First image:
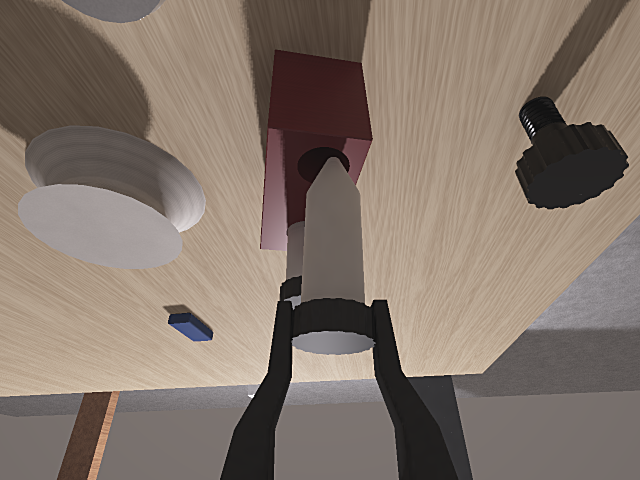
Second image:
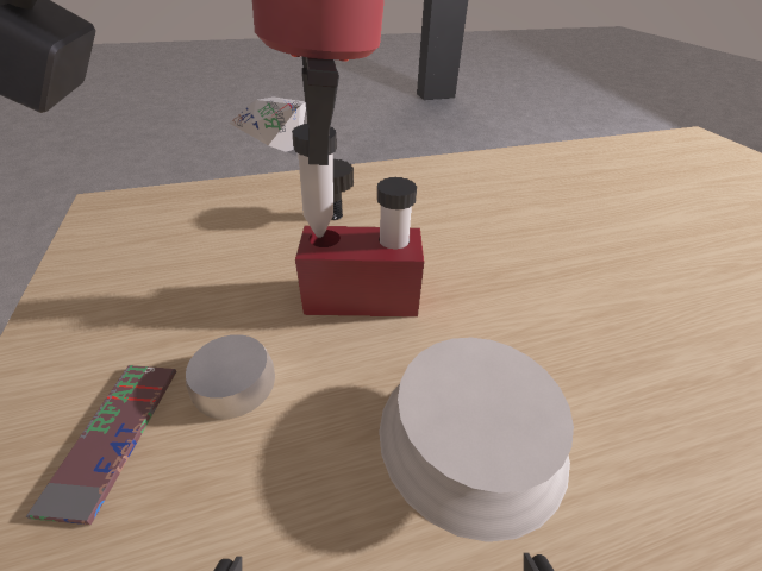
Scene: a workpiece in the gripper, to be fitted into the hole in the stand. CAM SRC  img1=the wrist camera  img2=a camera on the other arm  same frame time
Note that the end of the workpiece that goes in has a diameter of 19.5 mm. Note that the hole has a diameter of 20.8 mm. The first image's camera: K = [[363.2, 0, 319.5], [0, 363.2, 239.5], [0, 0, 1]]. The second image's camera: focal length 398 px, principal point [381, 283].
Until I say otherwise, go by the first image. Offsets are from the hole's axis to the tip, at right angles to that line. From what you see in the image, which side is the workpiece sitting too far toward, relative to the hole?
The right
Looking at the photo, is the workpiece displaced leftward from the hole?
No
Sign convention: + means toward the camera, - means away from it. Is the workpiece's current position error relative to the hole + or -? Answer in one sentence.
The error is +.
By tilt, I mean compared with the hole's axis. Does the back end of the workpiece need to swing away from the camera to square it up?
No
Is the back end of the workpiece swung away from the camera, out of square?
Yes
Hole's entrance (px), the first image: [323, 167]
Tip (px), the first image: [333, 161]
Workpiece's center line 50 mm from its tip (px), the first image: [332, 278]
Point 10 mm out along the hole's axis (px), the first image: [324, 186]
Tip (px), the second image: [319, 235]
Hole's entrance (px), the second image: [324, 238]
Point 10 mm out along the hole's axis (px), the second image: [323, 225]
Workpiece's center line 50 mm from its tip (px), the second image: [316, 166]
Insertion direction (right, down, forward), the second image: [-0.02, 0.75, 0.66]
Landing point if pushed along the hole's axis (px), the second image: [319, 235]
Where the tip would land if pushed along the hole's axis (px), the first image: [333, 160]
